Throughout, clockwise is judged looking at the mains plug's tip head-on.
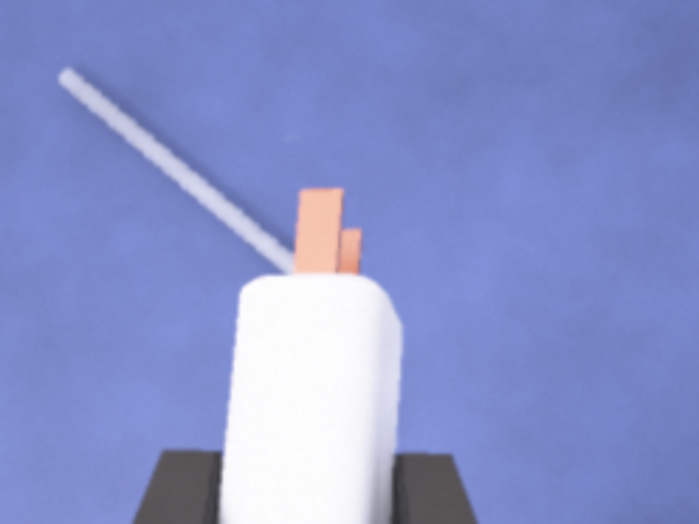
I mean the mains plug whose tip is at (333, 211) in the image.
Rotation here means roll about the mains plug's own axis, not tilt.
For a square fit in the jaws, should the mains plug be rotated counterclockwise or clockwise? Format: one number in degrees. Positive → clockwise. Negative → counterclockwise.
-16
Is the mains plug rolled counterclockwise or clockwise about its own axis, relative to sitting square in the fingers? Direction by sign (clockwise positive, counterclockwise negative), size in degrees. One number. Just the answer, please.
+16
